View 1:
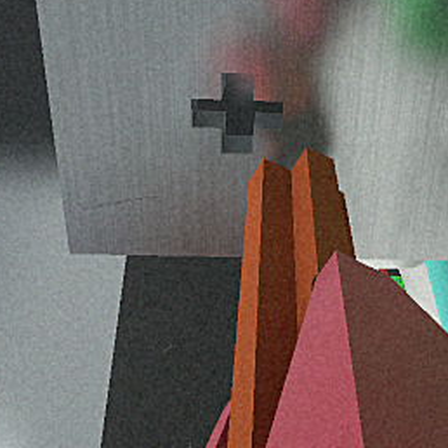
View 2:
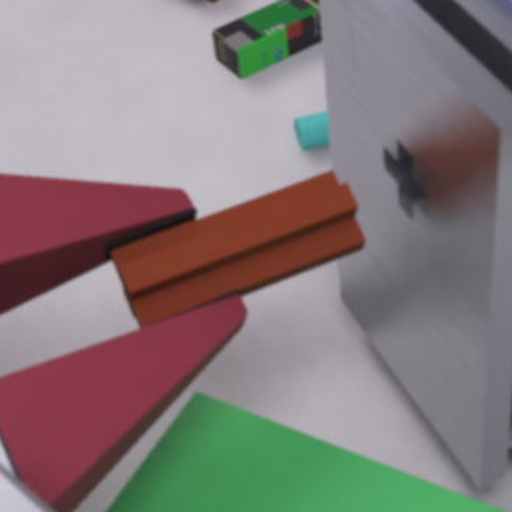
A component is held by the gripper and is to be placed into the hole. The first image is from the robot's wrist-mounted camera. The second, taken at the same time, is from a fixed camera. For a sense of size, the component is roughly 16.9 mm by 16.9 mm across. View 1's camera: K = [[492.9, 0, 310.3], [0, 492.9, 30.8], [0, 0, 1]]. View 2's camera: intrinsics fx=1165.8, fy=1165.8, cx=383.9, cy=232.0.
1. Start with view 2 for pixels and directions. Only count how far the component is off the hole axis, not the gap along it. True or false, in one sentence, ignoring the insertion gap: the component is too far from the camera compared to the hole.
True, it is too far from the camera.
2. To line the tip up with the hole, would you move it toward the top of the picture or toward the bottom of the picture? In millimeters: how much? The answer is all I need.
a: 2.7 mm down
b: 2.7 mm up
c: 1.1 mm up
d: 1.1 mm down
c
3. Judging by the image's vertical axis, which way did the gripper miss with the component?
Down
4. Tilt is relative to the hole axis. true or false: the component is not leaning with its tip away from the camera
true
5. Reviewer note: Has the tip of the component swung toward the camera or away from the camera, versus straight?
The tip has swung 3.4° toward the camera.
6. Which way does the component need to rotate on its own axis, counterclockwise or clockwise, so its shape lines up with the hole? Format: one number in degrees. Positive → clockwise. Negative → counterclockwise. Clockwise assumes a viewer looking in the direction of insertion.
-26.7
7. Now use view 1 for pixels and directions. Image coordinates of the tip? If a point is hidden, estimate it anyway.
(297, 187)
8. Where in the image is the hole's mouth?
(237, 114)
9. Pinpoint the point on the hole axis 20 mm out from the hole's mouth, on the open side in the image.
(223, 178)
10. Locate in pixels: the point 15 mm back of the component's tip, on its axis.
(300, 251)
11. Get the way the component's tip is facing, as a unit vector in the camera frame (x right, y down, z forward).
[-0.06, -0.38, 0.92]
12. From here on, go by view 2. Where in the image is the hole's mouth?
(405, 181)
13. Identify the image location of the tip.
(347, 209)
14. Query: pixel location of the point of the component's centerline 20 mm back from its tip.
(258, 243)
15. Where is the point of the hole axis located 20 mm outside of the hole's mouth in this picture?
(315, 216)
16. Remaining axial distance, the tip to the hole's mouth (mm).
8.2 mm
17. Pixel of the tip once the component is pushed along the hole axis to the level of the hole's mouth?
(381, 196)
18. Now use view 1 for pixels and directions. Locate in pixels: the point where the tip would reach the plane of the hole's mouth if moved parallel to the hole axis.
(296, 161)
